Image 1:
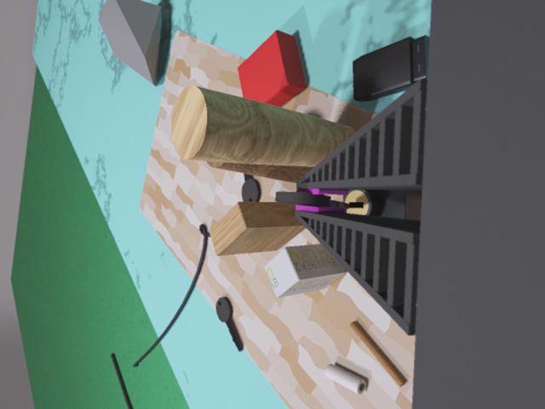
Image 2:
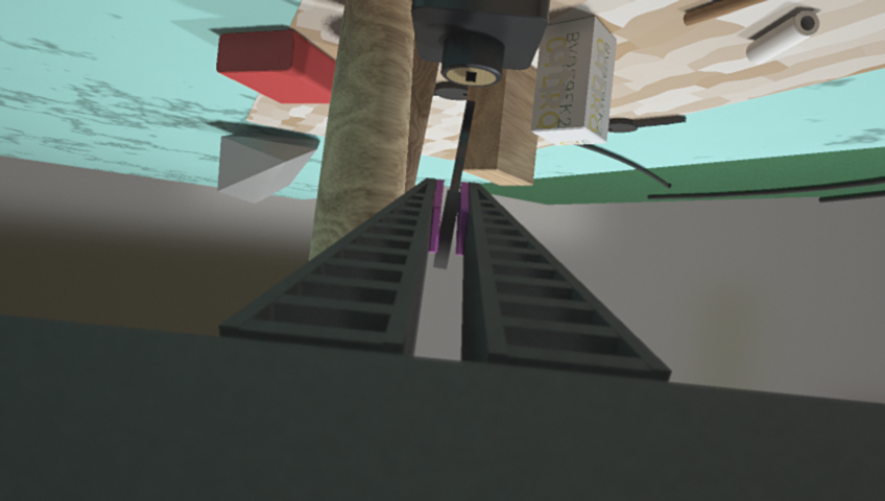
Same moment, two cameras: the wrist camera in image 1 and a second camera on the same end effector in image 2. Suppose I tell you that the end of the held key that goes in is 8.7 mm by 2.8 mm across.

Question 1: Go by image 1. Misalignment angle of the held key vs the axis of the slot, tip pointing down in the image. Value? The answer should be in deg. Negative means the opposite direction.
4
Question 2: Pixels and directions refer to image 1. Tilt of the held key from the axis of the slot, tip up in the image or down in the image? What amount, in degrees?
down, 4 deg
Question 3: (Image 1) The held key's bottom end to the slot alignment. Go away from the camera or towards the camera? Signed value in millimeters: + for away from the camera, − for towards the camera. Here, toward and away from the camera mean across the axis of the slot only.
0.6
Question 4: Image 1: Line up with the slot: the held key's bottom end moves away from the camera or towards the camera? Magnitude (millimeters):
away, 0.6 mm
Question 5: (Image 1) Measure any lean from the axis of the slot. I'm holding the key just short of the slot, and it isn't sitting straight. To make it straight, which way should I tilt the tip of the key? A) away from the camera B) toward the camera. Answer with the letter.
B
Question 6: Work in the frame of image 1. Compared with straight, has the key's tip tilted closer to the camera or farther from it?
Farther from the camera.
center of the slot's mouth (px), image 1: x=356, y=205
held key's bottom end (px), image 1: x=347, y=206
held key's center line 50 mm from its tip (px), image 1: x=288, y=196
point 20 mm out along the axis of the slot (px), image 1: x=329, y=204
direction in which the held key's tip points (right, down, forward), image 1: [0.59, 0.06, 0.81]
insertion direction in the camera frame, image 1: [0.76, -0.01, 0.65]
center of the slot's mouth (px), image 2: x=471, y=76
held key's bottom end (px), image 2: x=470, y=102
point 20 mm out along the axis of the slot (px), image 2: x=464, y=143
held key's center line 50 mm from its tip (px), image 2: x=440, y=266
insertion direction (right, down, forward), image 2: [0.10, -0.99, 0.01]
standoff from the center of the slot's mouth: 7.9 mm
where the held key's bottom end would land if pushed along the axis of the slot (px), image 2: x=473, y=76
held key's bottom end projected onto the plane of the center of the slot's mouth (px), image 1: x=357, y=206
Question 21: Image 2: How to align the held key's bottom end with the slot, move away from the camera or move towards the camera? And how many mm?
away, 0.6 mm
